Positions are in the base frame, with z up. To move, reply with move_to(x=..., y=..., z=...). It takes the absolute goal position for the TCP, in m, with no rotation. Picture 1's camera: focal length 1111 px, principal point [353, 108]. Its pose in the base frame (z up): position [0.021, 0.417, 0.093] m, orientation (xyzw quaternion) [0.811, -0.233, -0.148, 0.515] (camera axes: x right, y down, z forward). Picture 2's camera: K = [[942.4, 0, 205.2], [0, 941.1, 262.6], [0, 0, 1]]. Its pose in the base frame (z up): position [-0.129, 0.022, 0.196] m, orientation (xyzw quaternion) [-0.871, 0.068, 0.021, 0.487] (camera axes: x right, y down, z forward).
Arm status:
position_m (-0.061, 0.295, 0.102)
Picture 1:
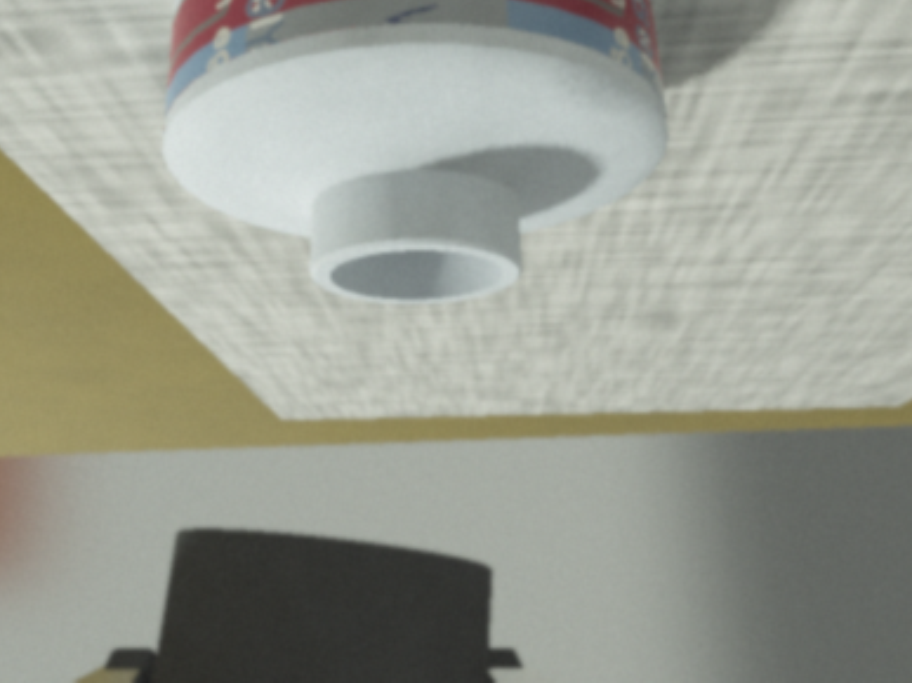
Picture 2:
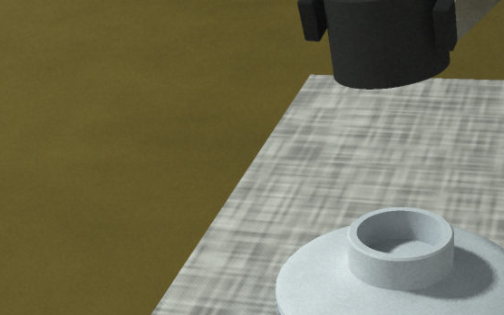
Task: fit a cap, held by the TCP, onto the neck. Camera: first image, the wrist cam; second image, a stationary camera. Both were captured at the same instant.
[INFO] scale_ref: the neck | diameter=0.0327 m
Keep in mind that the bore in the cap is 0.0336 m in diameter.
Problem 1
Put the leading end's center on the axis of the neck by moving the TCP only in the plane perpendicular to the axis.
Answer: move_to(x=-0.066, y=0.264, z=0.102)
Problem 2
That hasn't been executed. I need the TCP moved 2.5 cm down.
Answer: move_to(x=-0.061, y=0.295, z=0.077)
